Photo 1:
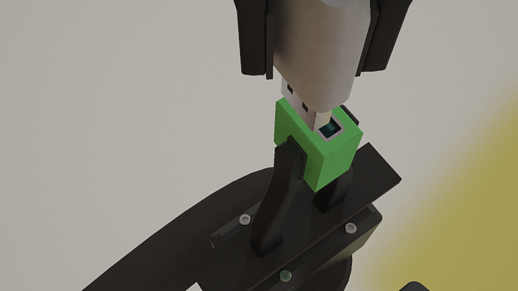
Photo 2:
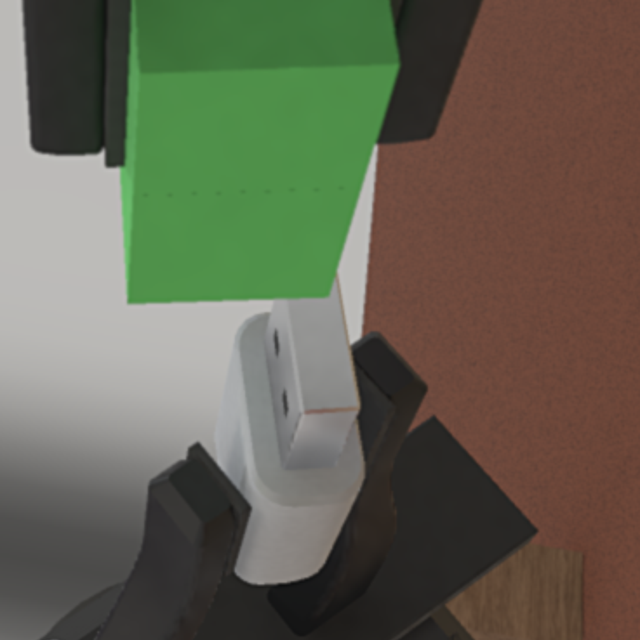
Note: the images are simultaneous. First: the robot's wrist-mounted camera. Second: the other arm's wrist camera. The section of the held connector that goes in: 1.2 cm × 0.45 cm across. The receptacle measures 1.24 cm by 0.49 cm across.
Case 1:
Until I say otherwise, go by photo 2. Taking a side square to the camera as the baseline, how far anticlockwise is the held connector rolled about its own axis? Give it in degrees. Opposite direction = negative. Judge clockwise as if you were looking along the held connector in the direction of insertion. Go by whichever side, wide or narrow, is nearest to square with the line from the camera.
-24

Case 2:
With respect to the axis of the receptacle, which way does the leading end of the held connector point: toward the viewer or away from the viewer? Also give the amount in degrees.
1° toward

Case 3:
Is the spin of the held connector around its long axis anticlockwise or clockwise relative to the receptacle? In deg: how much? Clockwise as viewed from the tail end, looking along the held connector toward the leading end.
2° clockwise

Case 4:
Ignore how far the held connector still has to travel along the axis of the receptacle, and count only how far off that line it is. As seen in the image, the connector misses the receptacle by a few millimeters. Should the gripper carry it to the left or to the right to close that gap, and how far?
To the left, 9.6 mm

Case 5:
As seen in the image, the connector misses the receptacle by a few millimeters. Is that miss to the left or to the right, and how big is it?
To the right, 9.6 mm

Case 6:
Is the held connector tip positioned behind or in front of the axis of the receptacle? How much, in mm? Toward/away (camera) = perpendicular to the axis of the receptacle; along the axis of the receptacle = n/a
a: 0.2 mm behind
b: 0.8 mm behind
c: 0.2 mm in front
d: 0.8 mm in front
d

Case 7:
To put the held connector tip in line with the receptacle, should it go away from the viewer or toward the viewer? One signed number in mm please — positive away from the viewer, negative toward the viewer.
0.8

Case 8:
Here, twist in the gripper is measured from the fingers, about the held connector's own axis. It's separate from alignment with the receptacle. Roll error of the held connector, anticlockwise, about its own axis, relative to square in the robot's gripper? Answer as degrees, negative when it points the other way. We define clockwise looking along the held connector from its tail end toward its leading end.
31
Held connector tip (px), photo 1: [304, 107]
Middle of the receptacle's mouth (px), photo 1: [319, 116]
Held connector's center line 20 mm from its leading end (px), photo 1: [312, 49]
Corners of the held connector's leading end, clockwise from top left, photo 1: [280, 92], [297, 82], [329, 122], [312, 133]
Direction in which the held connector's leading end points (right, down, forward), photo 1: [0.02, 0.45, 0.89]
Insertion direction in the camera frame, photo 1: [0.01, 0.43, 0.90]
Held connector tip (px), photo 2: [319, 339]
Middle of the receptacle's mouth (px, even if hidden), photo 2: [215, 170]
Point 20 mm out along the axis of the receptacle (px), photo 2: [195, 313]
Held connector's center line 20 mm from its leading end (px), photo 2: [287, 439]
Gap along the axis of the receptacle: 18.5 mm
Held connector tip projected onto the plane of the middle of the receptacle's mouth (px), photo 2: [359, 208]
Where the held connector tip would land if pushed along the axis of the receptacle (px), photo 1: [298, 144]

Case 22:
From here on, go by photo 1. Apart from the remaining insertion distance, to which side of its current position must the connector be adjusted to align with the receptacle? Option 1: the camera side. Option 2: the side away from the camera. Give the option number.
2

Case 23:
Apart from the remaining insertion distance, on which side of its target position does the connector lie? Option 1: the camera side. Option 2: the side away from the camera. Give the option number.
1
